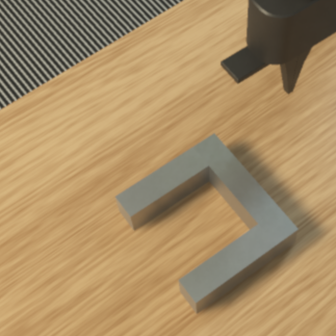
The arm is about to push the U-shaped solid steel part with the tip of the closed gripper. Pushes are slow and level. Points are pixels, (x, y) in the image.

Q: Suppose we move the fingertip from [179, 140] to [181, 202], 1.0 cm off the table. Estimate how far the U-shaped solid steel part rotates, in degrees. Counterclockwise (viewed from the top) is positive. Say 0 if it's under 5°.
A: 12
